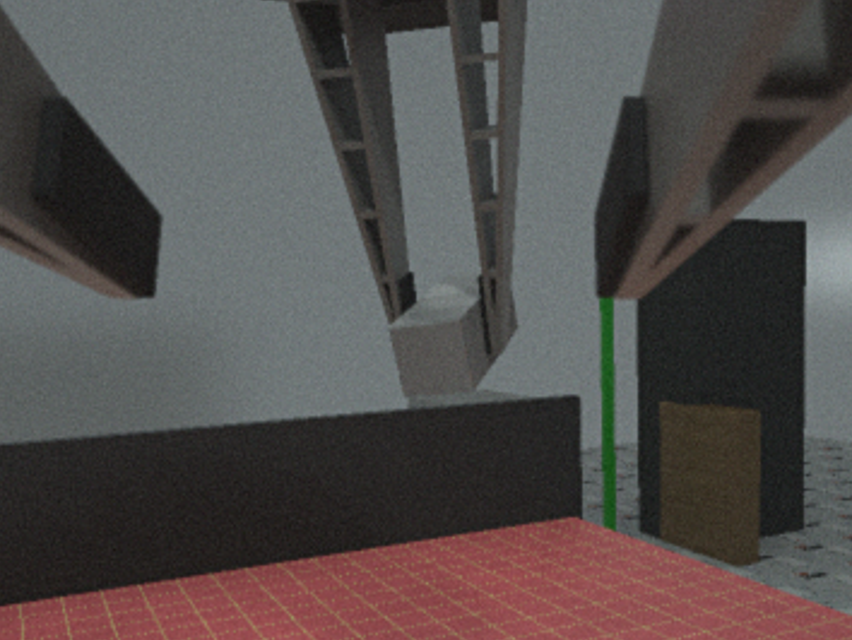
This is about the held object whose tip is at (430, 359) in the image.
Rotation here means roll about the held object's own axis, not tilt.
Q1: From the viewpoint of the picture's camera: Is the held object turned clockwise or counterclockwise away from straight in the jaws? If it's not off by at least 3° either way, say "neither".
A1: Counterclockwise
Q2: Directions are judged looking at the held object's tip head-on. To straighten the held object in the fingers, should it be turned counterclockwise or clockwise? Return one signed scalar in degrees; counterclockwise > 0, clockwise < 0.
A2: -4.7
